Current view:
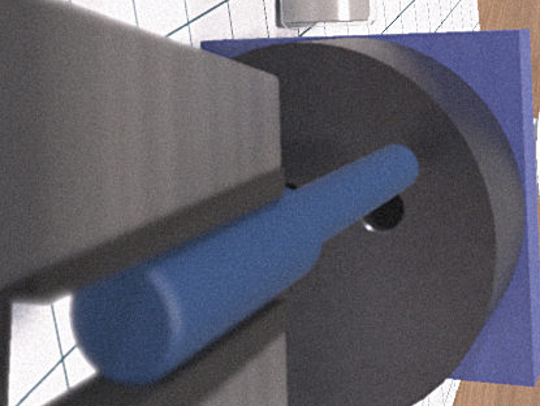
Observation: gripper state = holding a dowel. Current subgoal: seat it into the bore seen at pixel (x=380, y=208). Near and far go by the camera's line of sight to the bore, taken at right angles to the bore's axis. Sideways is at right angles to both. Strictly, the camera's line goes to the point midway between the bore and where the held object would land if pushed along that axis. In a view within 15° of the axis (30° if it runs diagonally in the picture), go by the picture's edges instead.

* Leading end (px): [397, 166]
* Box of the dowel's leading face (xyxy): [375, 144, 419, 189]
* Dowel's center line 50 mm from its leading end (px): [200, 277]
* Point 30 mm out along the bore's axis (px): [292, 265]
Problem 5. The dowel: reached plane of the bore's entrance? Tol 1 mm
No
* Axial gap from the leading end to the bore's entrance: 7.3 mm
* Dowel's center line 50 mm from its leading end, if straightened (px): [206, 269]
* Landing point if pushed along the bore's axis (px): [413, 158]
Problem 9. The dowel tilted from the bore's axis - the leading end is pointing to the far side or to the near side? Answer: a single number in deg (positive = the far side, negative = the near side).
-1
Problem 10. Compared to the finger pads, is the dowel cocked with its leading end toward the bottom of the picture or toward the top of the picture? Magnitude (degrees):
Up, 1°
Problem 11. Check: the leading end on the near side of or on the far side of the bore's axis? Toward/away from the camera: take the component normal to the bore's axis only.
Near side
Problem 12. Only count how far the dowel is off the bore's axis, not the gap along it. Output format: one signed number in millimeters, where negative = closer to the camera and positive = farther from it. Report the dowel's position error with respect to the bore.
-7.0
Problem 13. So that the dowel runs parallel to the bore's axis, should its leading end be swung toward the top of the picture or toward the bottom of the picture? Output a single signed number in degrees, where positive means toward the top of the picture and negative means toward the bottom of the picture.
0
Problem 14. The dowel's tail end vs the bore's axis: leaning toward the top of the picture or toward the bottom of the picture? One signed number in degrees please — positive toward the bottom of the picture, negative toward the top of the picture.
0
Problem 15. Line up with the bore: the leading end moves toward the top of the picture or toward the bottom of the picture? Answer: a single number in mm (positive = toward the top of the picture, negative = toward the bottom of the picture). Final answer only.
-3.3
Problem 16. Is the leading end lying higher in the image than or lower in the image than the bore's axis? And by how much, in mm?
Higher, 3.3 mm
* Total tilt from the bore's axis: 1°
